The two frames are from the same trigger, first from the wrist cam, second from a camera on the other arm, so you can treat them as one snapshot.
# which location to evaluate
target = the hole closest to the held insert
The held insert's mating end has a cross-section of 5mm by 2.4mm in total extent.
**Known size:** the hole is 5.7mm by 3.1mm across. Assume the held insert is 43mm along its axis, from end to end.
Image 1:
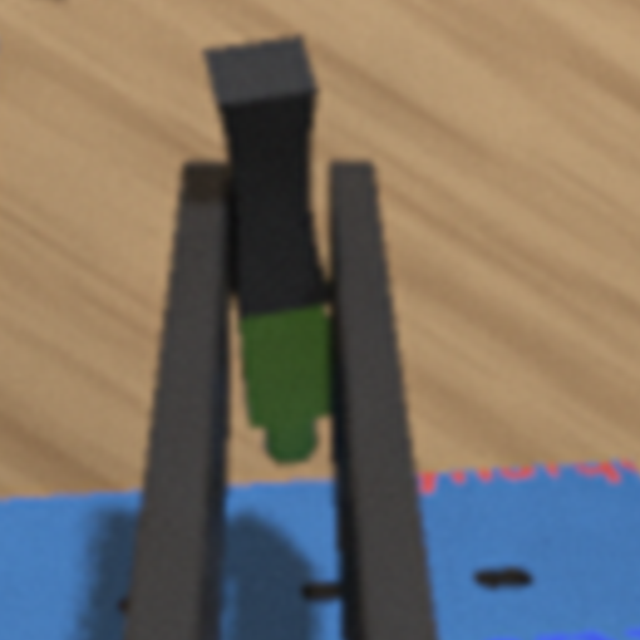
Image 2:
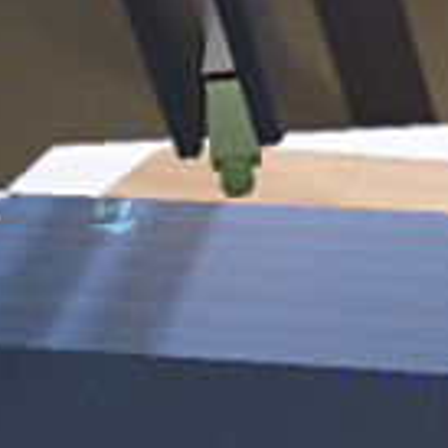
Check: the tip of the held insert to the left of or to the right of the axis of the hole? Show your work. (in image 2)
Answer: Tip at (238,194), hole at (257,267)
Gap along the axis ≈ 14.8 mm
Pushed straight in, it lands at (223,263)
Its miss has a component of 34.4 px left
Scale that way ≈ 7.39 px/mm
Offset = 34.4 / 7.39 = 4.7 mm
Answer: Left
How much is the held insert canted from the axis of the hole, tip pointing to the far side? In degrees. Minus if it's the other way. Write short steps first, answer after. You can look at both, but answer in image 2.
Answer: Tip at (238,194)
20 mm back along its center line: (231,91)
If it were straight, that would be at (256,112)
The difference has a component of 19.1 px to the near side
At about 5.16 px/mm, that's 19.1 / 5.16 = 3.7 mm
Its rear end leans asin(3.7 / 20) = 11° that way, so its tip points to the far side
Answer: 11
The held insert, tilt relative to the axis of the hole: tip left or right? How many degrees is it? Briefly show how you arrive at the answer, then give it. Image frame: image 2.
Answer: Tip at (238,194)
20 mm back along its center line: (231,91)
If it were straight, that would be at (256,112)
The difference has a component of 27.6 px left
At about 6.46 px/mm, that's 27.6 / 6.46 = 4.3 mm
Its rear end leans asin(4.3 / 20) = 12° that way, so its tip points right
Answer: 12° right
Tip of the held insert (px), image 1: (292,457)
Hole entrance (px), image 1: (330,591)
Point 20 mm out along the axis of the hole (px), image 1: (346,402)
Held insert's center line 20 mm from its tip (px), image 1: (278,289)
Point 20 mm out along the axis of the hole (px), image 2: (274,174)
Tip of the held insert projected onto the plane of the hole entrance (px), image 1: (282,597)
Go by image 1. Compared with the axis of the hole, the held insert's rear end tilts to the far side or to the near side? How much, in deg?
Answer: 15° to the near side
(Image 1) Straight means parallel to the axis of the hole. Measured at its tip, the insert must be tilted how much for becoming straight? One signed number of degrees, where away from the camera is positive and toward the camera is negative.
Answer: -15°
